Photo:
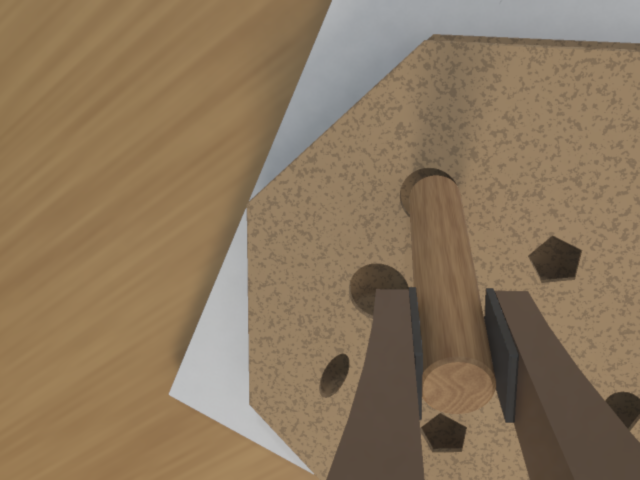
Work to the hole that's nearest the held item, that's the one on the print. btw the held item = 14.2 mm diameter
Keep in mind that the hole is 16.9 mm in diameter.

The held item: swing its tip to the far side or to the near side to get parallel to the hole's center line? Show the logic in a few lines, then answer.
Tip at [434, 197]
50 mm back along its center line: [447, 303]
If it were straight, that would be at [408, 263]
The difference has a component of 25.5 px to the far side
At about 4.25 px/mm, that's 25.5 / 4.25 = 6.0 mm
Its rear end leans asin(6.0 / 50) = 7° that way, so its tip points to the near side
Answer: Far side

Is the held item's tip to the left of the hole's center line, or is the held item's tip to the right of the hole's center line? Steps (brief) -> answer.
Tip at [434, 197], hole at [429, 197]
Gap along the axis ≈ 3.1 mm
Pushed straight in, it lands at [436, 194]
Its miss has a component of 5.1 px right
Scale that way ≈ 3.59 px/mm
Offset = 5.1 / 3.59 = 1.4 mm
Answer: Right

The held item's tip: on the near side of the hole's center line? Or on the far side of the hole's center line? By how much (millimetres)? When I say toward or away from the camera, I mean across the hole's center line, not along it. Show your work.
Tip at [434, 197], hole at [429, 197]
Gap along the axis ≈ 3.1 mm
Pushed straight in, it lands at [436, 194]
Its miss has a component of 4.8 px to the near side
Scale that way ≈ 3.42 px/mm
Offset = 4.8 / 3.42 = 1.4 mm
Answer: 1.4 mm to the near side

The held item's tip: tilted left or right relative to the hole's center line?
Left
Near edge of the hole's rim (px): [440, 169]
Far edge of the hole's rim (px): [418, 223]
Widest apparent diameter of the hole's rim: 61 px
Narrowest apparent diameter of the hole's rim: 57 px
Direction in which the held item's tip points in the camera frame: [0.08, -0.50, 0.86]
